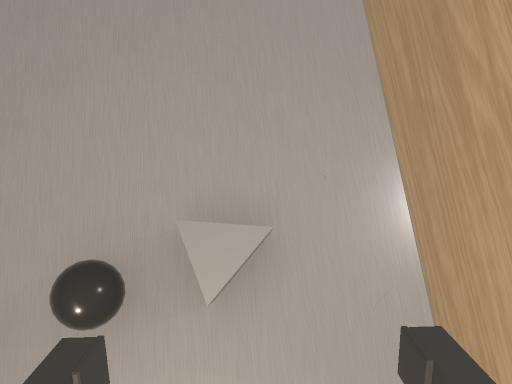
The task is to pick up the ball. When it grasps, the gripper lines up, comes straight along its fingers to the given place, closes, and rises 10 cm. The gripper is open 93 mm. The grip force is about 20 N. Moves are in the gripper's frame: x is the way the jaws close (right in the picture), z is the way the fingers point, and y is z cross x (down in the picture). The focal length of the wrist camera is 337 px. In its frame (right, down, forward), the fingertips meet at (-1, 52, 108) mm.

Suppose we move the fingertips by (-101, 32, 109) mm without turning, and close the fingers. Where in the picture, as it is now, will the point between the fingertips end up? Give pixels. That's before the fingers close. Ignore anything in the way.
(97, 291)

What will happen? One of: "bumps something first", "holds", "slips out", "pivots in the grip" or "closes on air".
holds

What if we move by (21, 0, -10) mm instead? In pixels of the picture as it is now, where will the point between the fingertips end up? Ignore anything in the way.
(327, 373)

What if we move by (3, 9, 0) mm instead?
(265, 377)

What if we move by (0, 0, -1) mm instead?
(254, 355)

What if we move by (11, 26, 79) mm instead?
(272, 300)

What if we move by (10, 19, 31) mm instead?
(277, 343)

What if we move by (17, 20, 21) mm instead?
(297, 362)
